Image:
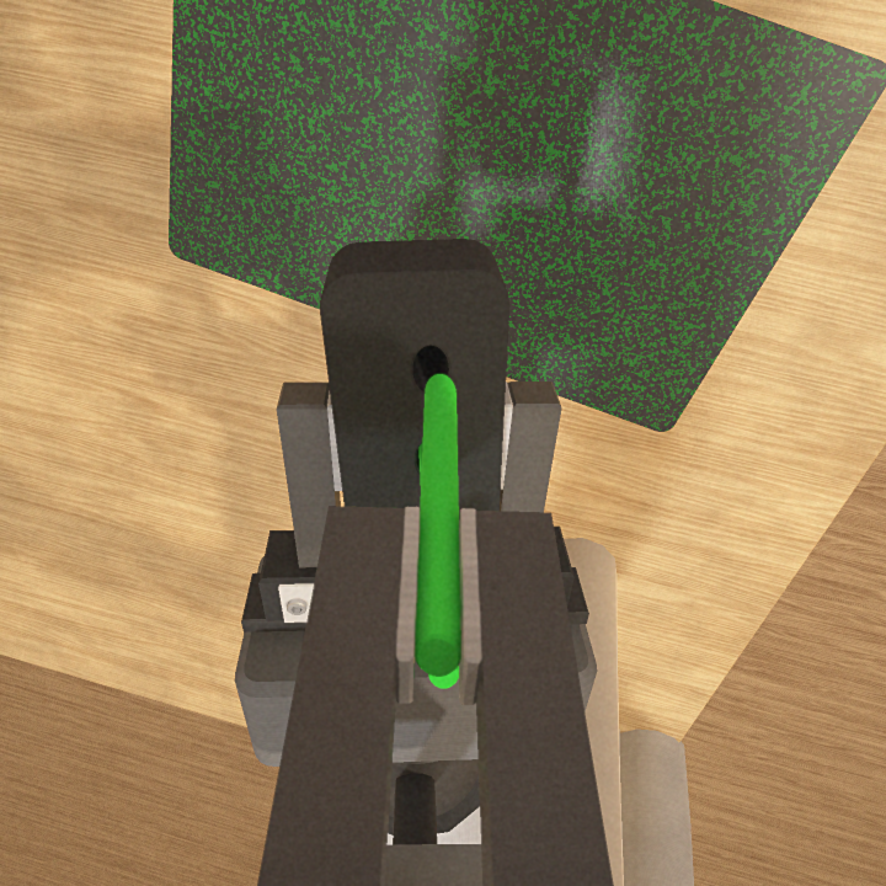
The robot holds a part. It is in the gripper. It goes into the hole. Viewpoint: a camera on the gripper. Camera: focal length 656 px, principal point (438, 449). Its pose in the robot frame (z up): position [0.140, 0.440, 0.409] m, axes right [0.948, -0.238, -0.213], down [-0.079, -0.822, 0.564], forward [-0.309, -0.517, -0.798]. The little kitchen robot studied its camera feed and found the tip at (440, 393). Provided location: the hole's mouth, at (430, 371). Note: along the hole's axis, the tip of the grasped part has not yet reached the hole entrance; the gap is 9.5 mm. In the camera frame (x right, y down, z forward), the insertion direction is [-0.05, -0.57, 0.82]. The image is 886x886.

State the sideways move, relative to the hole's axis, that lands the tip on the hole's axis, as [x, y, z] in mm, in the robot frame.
[-1.5, 0.6, 0.4]
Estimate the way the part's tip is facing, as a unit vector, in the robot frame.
[-0.17, 0.14, -0.97]
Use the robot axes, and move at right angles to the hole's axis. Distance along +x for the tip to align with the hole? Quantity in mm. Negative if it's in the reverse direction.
-1.5
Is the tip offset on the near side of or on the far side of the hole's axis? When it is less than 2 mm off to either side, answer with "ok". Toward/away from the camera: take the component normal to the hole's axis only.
ok
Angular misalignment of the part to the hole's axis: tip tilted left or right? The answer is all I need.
Right
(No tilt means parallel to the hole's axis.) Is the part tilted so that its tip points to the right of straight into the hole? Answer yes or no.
yes
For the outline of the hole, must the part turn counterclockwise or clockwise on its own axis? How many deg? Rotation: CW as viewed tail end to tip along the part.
Clockwise, 2 degrees
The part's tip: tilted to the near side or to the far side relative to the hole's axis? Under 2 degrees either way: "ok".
Near side
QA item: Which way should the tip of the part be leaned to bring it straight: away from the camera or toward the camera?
The tip should be leaned 6° away from the camera.
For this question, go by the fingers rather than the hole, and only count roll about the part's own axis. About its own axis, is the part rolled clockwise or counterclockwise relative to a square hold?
Counterclockwise
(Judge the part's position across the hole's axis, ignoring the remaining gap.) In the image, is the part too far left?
No
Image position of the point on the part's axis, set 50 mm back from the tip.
(438, 590)
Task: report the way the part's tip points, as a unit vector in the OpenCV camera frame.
[0.01, -0.65, 0.76]
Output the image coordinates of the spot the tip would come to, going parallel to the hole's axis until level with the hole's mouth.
(438, 371)
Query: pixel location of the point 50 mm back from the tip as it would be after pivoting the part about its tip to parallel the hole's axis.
(459, 566)
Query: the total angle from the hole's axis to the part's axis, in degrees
7 degrees
